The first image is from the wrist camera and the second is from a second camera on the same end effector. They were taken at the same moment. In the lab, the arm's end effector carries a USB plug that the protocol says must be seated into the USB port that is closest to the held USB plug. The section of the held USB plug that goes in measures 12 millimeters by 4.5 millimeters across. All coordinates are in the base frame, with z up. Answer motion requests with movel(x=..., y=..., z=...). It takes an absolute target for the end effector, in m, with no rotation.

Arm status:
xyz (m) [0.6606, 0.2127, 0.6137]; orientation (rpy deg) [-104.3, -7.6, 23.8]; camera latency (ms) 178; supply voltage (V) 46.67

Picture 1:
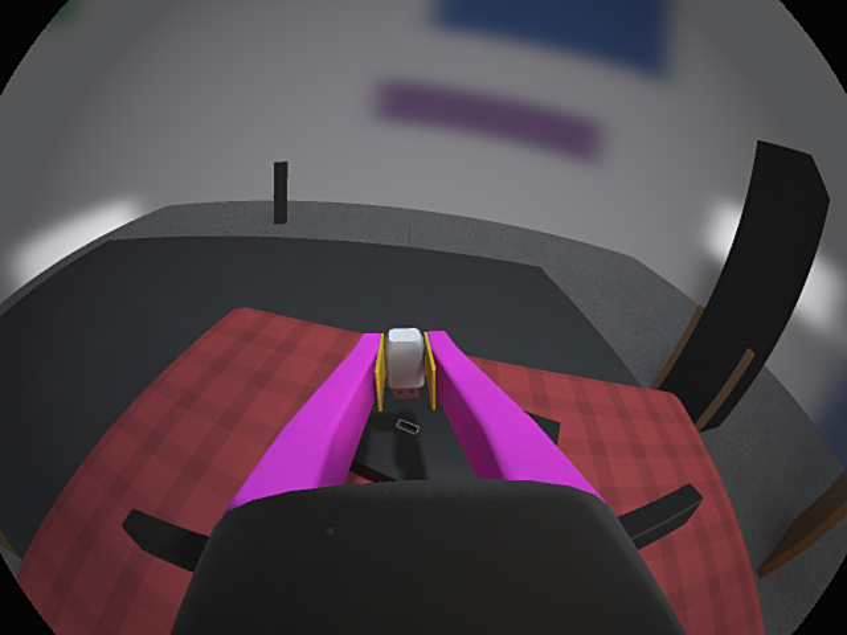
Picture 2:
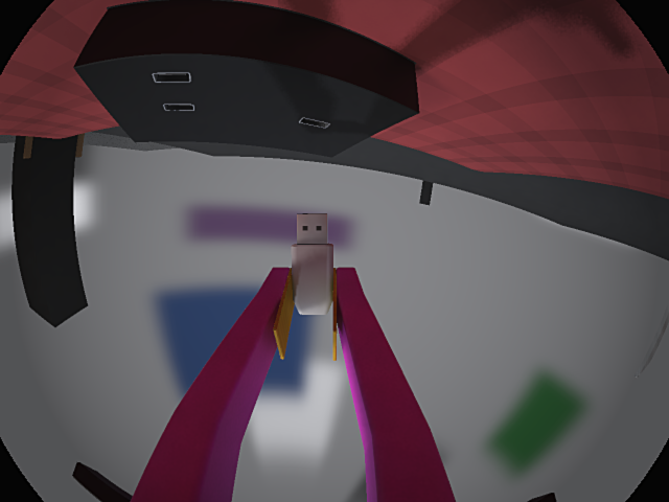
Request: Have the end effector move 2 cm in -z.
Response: movel(x=0.6606, y=0.2127, z=0.5937)
